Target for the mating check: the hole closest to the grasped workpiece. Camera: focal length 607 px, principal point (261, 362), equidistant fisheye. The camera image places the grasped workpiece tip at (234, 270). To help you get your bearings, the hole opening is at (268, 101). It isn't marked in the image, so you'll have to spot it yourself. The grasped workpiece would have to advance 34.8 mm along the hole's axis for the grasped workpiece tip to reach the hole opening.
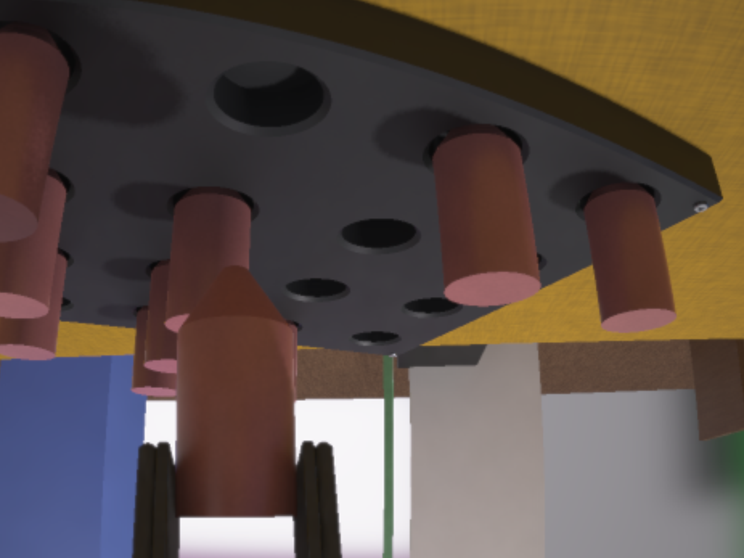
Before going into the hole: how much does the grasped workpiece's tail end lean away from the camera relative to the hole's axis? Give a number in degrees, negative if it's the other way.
-1
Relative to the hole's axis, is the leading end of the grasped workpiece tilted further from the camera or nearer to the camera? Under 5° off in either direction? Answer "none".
none
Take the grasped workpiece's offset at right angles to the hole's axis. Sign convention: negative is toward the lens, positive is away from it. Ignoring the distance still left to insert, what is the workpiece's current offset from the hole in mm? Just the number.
6.3
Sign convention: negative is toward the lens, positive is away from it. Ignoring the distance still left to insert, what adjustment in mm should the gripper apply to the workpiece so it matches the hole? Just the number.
-6.3
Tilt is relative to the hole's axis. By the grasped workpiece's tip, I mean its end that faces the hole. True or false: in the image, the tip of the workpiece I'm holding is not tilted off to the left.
False
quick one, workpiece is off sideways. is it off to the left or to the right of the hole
to the left
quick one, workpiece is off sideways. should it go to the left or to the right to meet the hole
to the right
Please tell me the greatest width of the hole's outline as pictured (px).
111 px
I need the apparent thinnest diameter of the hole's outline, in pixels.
66 px
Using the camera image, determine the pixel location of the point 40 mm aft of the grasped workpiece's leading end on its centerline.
(236, 489)
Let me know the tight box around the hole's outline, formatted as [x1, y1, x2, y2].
[213, 66, 324, 132]
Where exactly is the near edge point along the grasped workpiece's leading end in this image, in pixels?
(234, 265)
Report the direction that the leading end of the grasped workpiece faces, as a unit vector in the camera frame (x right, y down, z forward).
[-0.02, -0.97, 0.25]
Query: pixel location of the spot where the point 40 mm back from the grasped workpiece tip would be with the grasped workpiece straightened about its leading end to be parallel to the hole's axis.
(226, 489)
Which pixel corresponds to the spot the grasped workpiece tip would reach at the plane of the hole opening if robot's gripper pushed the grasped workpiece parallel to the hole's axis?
(242, 118)
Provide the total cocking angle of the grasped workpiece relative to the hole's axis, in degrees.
3°
